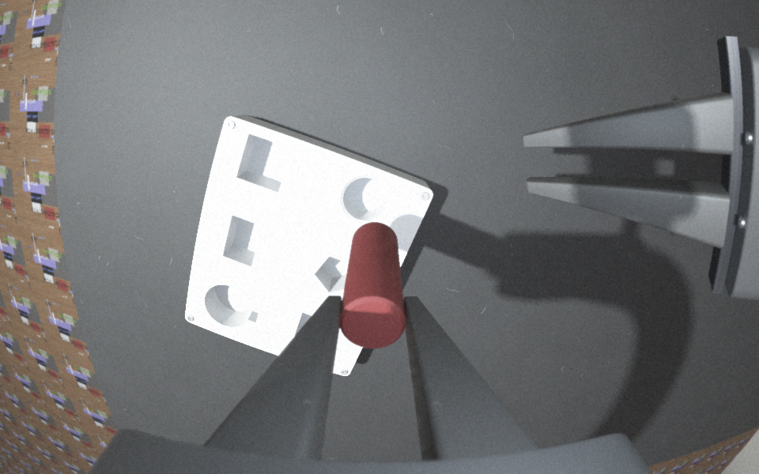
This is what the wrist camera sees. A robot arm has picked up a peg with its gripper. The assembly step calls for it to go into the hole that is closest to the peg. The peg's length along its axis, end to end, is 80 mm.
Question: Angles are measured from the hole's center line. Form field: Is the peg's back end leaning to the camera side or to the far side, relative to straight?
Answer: The back end leans 3° to the far side.

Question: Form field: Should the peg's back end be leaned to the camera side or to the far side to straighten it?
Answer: The back end should be leaned 3° to the camera side.

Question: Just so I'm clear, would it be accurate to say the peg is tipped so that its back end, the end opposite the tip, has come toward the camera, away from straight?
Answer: No

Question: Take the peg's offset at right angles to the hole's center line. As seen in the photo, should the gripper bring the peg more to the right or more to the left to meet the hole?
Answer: It should bring it more to the left.

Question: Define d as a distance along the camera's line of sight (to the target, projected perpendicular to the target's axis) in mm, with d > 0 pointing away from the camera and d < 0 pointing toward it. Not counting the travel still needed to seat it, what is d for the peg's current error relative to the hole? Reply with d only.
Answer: 15.6

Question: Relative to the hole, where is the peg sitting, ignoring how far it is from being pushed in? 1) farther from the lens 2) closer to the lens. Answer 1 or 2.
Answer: 1

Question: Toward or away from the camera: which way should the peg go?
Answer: Toward the camera
